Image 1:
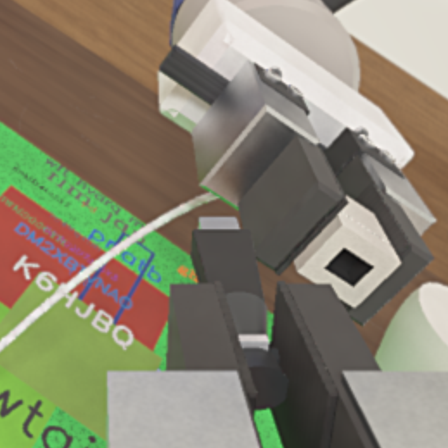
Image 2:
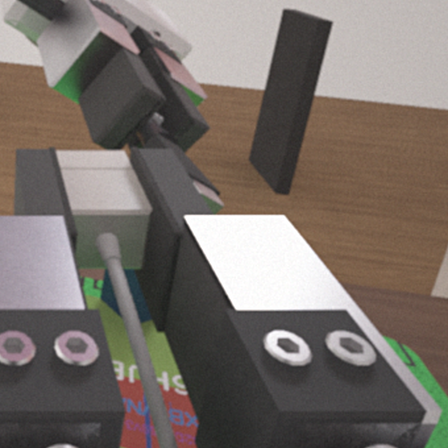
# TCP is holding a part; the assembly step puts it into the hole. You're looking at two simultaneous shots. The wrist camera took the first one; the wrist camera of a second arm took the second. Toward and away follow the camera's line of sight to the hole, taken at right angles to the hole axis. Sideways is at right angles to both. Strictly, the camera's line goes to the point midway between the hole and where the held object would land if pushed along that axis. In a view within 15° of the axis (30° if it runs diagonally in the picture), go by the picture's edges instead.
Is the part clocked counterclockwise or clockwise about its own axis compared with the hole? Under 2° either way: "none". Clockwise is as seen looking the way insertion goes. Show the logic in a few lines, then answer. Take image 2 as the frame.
Across its tip, its midline runs from (196, 216) to (213, 199)
Matched to the hole, that would run from (203, 217) to (207, 197)
So it's rolled about 33° counterclockwise
Answer: Counterclockwise
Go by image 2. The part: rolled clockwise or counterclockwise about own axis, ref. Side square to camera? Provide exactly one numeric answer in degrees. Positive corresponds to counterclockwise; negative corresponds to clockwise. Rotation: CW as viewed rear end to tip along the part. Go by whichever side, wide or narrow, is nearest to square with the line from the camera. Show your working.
Across its tip, its midline runs from (196, 216) to (213, 199)
Square to the camera, that would run from (194, 214) to (215, 201)
So it's rolled about 19° clockwise
Answer: -19
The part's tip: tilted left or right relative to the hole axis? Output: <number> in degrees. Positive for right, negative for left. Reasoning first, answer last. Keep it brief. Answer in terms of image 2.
Tip at (205, 208)
30 mm back along its center line: (161, 148)
If it were straight, that would be at (167, 148)
The difference has a component of 5.4 px left
At about 3.55 px/mm, that's 5.4 / 3.55 = 1.5 mm
Its rear end leans asin(1.5 / 30) = 3° that way, so its tip points right
Answer: +3
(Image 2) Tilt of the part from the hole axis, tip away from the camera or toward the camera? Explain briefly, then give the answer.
Tip at (205, 208)
30 mm back along its center line: (161, 148)
If it were straight, that would be at (167, 148)
The difference has a component of 2.4 px toward the camera
At about 2.92 px/mm, that's 2.4 / 2.92 = 0.8 mm
Its rear end leans asin(0.8 / 30) = 2° that way, so its tip points away from the camera
Answer: Away
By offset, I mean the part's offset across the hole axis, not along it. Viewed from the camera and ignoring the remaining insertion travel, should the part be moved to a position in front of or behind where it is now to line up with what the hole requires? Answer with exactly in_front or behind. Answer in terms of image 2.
in_front
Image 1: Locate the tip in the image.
(216, 228)
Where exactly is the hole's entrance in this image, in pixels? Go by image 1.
(348, 267)
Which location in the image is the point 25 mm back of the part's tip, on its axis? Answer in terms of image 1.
(232, 295)
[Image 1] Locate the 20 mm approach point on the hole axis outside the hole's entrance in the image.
(372, 320)
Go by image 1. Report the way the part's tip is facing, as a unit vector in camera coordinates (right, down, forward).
[0.02, -0.50, 0.87]
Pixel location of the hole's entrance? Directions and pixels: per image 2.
(85, 178)
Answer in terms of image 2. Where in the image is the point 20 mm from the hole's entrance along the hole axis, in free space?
(72, 138)
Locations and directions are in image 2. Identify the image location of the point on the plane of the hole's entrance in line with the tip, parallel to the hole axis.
(205, 208)
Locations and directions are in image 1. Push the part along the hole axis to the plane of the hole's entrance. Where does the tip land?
(216, 227)
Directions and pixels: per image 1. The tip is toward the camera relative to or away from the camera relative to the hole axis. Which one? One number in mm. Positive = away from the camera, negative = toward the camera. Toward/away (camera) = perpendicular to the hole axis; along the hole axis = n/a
-19.1
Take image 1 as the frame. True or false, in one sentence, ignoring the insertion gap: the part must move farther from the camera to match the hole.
True, it must move farther from the camera.
